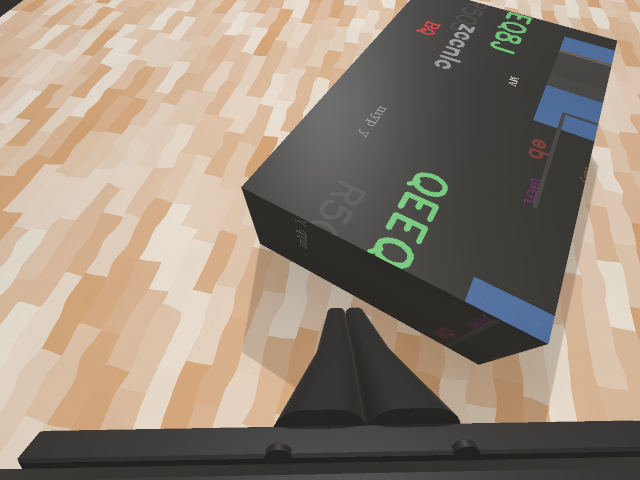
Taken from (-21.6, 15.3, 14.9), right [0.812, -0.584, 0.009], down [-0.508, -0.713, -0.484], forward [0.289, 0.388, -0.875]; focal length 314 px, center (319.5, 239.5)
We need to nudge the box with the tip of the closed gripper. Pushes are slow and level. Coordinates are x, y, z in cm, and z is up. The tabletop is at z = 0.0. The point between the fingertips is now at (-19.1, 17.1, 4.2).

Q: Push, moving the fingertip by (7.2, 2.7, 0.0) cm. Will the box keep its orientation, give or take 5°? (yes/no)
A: yes

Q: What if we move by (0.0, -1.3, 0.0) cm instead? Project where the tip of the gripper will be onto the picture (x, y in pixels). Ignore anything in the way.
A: (368, 348)

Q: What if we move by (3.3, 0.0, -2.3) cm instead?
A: (399, 287)

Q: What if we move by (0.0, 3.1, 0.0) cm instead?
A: (294, 250)

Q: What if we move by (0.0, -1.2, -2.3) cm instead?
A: (359, 358)
